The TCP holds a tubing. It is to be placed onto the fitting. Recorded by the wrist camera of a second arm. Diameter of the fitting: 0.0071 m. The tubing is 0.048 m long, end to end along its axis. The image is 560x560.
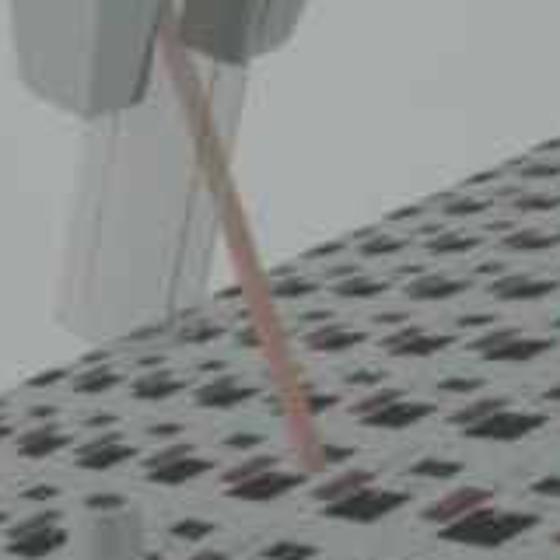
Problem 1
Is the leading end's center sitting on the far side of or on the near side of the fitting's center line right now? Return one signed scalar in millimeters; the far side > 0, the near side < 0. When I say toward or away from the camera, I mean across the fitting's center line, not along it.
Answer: +7.7
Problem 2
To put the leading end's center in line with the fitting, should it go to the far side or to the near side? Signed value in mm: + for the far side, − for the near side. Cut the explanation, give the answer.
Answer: -7.7
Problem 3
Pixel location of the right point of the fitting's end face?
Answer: (138, 500)
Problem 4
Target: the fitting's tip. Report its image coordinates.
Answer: (105, 501)
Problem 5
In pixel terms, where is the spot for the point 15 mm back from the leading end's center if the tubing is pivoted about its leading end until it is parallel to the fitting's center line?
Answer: (123, 147)
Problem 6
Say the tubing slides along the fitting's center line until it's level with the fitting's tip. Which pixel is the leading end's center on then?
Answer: (127, 466)
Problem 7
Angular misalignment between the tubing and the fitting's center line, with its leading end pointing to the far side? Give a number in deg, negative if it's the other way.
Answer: +14
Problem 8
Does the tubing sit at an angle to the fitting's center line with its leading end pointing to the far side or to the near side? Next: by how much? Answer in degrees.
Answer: 14 degrees to the far side
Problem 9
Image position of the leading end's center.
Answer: (125, 317)
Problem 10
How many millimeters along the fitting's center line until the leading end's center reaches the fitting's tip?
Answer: 13.4 mm
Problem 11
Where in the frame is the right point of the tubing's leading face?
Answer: (197, 326)
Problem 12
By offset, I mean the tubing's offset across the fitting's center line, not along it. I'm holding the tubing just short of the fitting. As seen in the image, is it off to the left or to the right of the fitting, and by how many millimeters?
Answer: To the right, 1.9 mm
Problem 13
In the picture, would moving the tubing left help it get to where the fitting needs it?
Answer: Yes
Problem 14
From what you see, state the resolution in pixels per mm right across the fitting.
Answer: 12.0
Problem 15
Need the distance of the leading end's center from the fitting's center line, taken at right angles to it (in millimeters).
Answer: 7.9
